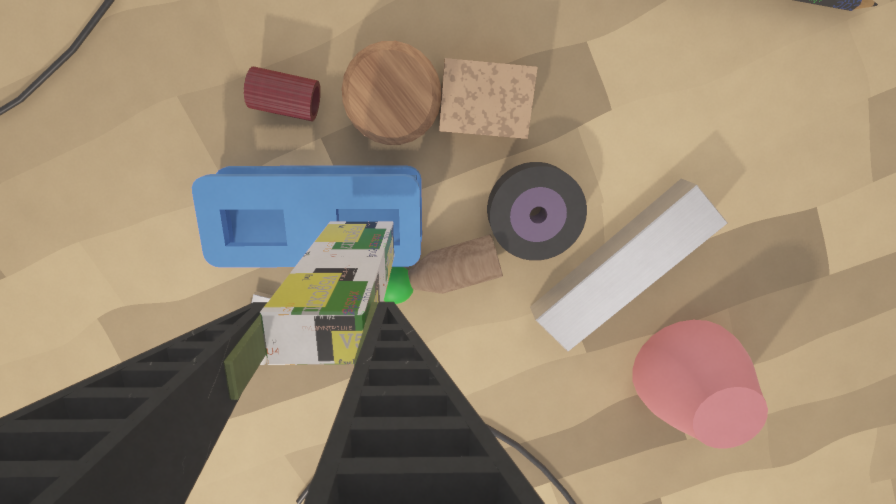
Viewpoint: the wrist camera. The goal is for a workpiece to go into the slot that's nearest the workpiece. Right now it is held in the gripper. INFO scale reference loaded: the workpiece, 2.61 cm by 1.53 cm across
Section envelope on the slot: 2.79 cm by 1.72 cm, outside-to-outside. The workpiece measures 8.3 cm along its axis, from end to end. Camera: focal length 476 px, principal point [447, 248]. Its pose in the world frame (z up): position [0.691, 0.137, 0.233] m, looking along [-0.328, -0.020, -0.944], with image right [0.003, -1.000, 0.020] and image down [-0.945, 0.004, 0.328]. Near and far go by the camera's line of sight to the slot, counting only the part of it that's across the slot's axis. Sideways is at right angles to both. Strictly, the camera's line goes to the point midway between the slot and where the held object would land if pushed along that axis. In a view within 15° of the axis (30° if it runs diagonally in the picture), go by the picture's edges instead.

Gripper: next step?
It's lined up and straight, so slide it straight in.
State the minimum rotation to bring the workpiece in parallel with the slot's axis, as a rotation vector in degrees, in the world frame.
[0, 0, 0]
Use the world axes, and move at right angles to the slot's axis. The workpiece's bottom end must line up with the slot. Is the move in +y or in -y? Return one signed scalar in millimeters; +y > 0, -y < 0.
-0.3
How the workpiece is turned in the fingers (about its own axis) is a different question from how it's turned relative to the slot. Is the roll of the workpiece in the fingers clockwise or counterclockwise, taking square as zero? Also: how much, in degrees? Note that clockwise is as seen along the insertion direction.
0 degrees
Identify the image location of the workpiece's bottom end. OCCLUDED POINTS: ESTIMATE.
[362, 238]
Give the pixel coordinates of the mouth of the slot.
[368, 227]
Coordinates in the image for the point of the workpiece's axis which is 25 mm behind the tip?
[352, 259]
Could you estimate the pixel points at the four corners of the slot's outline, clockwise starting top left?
[335, 209], [399, 209], [400, 245], [338, 245]
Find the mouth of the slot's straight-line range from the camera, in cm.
21.7 cm
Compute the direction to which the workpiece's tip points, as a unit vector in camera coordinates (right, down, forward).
[-0.02, -0.33, 0.94]
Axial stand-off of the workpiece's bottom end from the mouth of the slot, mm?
14.7 mm
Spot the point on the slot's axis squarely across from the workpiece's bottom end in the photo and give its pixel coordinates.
[363, 237]
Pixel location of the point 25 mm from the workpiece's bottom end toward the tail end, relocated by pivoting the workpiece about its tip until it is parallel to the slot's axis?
[352, 259]
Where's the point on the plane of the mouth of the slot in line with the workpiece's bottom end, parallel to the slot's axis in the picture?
[367, 228]
